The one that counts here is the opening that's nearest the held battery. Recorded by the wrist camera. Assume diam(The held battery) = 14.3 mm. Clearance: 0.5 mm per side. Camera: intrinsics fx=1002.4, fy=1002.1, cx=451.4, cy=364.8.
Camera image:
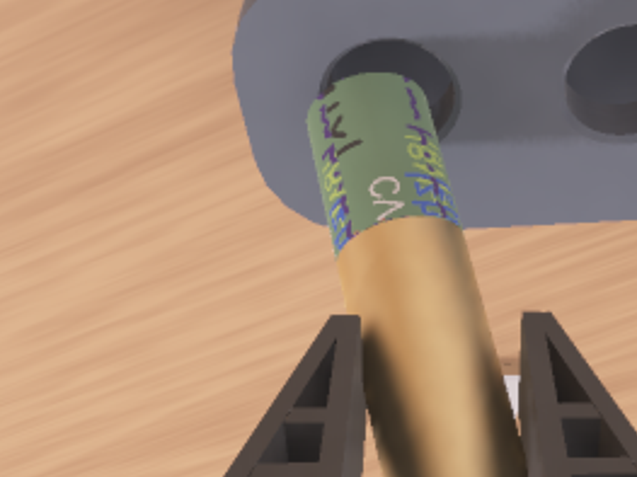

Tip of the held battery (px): (366, 112)
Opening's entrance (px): (390, 100)
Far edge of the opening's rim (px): (387, 152)
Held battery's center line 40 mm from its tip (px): (443, 422)
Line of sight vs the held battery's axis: 51°
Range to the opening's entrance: 12.3 cm
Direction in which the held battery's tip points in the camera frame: [-0.23, -0.89, 0.40]
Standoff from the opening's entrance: 2.2 mm
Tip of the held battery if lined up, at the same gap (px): (390, 112)
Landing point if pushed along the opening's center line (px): (367, 100)

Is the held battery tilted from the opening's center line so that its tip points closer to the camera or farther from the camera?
Closer

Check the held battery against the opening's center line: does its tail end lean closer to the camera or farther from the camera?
Farther

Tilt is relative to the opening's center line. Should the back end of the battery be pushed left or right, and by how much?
Left, 13°

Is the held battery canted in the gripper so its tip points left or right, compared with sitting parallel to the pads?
Left
